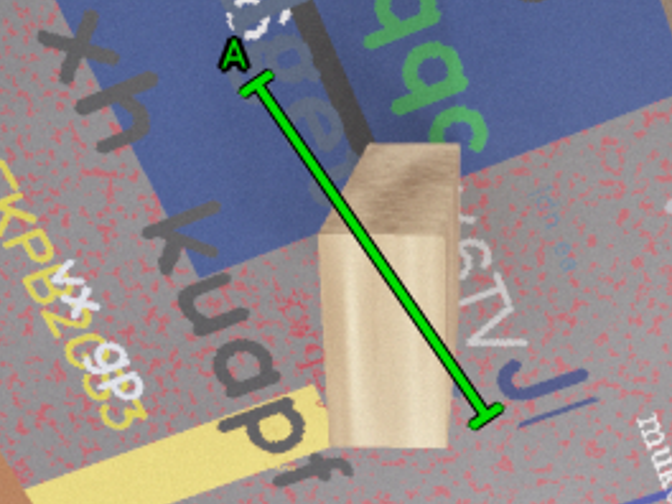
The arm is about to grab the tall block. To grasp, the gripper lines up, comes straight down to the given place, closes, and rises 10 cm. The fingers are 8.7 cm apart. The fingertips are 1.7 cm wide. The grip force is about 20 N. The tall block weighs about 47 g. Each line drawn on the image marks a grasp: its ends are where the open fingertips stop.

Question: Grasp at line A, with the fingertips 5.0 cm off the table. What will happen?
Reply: It's held firmly, and lifts cleanly.
